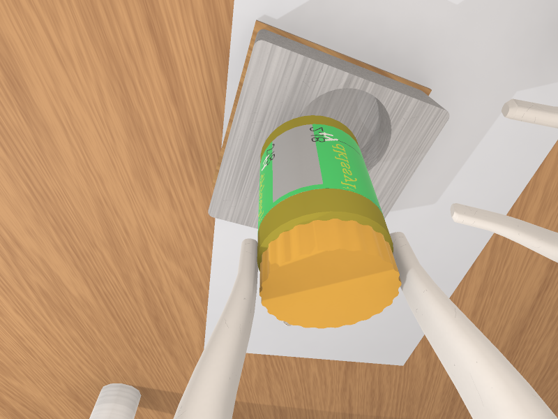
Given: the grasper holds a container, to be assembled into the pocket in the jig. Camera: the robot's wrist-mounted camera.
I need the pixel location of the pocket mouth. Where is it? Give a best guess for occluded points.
x=342, y=138
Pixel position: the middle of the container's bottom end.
x=309, y=158
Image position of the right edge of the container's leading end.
x=353, y=145
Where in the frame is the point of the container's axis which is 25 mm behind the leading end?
x=314, y=191
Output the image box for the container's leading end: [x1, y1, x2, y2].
[264, 117, 354, 192]
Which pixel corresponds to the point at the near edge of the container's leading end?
x=295, y=120
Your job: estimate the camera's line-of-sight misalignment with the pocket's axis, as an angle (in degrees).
25
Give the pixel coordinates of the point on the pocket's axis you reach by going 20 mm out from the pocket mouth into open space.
x=348, y=154
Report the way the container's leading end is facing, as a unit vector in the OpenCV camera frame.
[-0.03, -0.69, 0.73]
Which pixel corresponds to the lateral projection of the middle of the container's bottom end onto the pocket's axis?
x=348, y=153
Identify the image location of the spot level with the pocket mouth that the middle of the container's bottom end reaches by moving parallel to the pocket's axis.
x=306, y=142
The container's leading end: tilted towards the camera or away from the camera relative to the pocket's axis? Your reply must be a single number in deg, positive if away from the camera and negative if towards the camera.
-8
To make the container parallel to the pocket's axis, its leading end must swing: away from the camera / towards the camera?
away
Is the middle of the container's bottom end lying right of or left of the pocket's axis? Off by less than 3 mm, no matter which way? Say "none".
left
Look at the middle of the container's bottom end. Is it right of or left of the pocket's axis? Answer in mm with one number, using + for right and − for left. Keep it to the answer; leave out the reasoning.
-18.7
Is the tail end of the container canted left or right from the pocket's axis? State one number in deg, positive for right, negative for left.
-2
